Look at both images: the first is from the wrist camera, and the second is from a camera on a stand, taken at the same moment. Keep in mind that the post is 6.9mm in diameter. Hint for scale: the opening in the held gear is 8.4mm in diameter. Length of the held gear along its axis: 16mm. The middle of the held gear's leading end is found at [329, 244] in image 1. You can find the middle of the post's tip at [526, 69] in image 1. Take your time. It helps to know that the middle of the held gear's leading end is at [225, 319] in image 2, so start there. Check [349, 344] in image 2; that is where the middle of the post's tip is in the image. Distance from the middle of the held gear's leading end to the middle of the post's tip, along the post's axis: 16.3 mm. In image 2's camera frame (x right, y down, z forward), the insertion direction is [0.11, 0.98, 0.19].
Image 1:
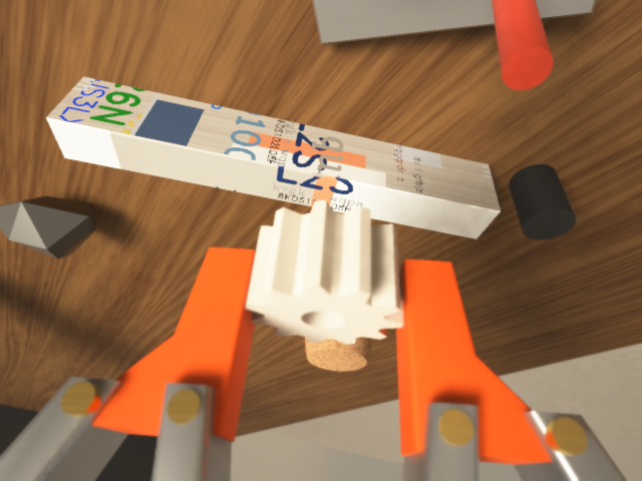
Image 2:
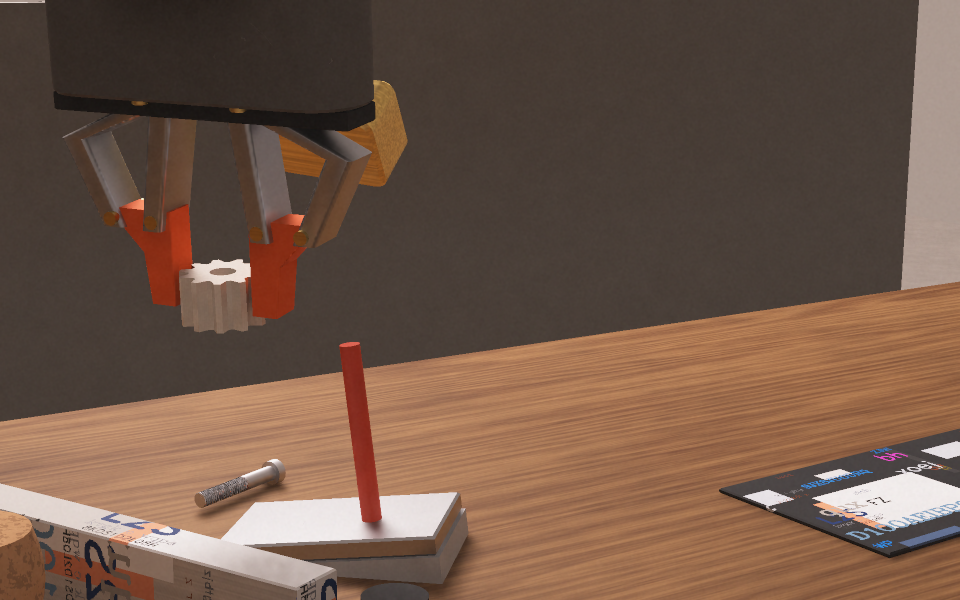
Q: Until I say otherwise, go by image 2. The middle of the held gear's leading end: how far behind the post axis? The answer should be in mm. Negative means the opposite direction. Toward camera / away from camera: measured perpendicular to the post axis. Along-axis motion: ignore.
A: -13.3
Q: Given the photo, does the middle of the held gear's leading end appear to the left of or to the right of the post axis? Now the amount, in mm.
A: left, 38.6 mm
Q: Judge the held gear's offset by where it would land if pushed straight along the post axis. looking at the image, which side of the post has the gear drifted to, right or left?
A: left
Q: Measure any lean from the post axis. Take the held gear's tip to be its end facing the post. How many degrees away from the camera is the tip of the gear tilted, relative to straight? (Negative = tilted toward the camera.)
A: 7°
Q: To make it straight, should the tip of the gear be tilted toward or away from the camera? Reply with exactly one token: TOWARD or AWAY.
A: TOWARD
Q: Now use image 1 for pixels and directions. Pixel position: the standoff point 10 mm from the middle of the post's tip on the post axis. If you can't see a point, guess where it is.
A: [534, 107]
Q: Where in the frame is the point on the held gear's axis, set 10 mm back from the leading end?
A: [326, 289]
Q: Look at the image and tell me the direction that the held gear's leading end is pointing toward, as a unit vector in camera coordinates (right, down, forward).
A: [0.07, -0.84, 0.53]
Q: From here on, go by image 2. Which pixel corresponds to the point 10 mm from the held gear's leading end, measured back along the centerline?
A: [223, 289]
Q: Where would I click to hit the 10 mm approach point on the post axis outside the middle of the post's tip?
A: [345, 315]
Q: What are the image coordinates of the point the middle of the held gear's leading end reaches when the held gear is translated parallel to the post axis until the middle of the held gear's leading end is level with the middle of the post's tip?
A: [232, 369]
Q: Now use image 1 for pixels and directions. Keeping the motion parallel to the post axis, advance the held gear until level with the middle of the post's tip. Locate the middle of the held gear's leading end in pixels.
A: [343, 186]
